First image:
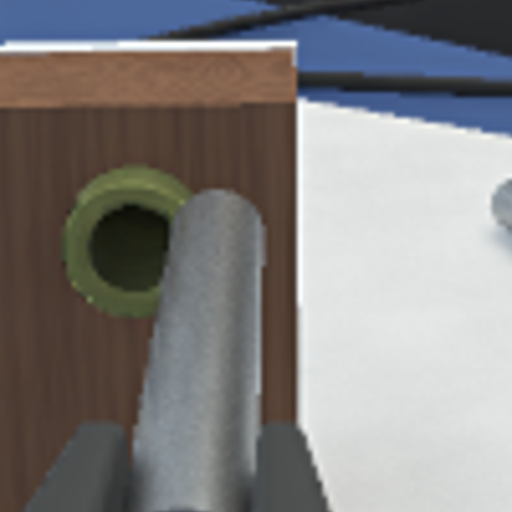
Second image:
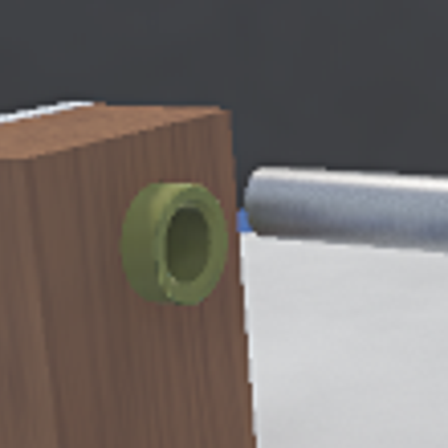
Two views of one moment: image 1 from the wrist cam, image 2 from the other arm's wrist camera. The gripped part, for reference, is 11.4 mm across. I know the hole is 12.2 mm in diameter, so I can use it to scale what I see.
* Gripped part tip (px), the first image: (217,233)
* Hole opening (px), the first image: (133,252)
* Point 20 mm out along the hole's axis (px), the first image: (118,314)
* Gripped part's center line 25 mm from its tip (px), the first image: (209,314)
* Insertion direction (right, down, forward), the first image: [-0.02, -0.38, 0.93]
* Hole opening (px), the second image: (193,245)
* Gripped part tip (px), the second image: (265,202)
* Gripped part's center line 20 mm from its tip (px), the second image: (373,210)
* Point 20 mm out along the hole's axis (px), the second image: (300,255)
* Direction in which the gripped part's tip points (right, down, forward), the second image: [-0.87, -0.12, 0.47]
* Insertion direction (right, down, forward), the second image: [-0.87, -0.12, 0.47]
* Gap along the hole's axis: 6.4 mm
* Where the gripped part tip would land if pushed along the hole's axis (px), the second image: (232,200)
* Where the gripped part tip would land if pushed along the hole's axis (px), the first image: (219,215)

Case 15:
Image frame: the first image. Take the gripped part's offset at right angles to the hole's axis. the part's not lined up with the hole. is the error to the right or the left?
to the right

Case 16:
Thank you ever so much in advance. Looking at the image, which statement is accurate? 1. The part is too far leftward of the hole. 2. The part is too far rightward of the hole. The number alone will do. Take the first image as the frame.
2

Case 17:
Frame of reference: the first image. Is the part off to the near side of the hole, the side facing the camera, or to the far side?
near

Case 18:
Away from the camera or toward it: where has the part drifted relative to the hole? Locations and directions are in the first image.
Toward it

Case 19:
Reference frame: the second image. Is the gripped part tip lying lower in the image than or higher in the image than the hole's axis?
Higher

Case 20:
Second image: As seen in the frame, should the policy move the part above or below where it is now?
Below
